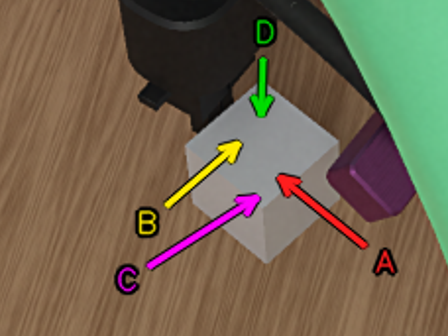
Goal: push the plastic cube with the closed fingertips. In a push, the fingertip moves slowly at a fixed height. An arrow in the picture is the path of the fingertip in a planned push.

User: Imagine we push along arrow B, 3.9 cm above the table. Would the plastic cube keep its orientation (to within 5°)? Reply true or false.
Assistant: false
